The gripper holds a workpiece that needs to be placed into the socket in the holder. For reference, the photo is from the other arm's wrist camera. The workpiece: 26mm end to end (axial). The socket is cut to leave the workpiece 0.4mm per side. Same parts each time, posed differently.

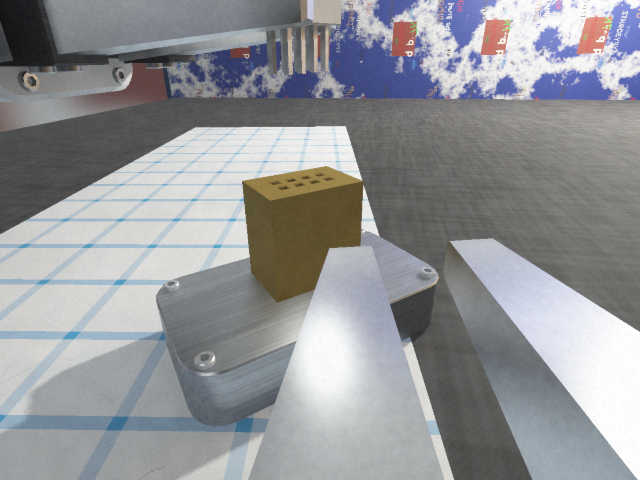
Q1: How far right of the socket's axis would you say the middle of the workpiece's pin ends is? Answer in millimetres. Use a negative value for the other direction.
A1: +0.1

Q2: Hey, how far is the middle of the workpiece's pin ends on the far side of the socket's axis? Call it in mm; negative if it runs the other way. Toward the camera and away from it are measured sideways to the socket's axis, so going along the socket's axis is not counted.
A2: -0.1

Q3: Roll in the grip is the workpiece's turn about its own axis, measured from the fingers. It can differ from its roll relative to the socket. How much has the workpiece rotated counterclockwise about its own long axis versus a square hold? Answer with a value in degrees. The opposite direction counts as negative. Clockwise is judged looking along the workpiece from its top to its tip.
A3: -23.6

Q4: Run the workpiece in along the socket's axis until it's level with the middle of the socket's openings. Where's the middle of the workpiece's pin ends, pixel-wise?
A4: (302, 181)

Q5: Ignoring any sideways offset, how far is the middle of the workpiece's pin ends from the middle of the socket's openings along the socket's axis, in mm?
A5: 29.5 mm

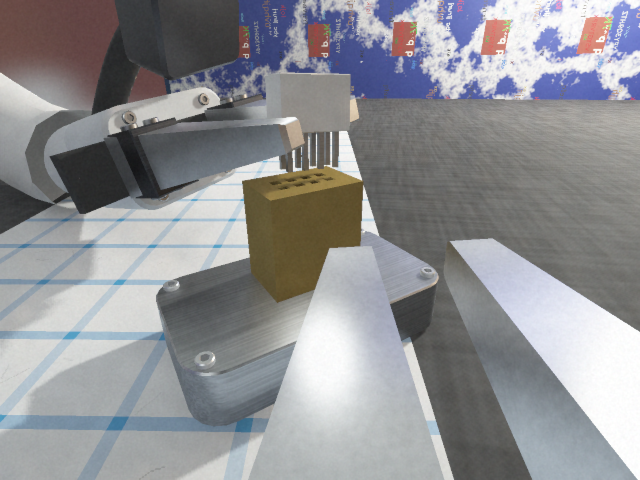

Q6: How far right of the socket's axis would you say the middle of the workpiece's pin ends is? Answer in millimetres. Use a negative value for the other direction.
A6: +2.2

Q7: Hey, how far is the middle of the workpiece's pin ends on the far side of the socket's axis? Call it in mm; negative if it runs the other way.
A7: +4.3

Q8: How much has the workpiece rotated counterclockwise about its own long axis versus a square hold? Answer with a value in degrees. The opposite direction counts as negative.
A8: -25.4

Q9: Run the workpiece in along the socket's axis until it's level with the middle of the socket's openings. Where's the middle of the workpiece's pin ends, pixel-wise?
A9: (309, 176)

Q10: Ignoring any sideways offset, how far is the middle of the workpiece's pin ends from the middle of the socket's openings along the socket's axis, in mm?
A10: 2.6 mm
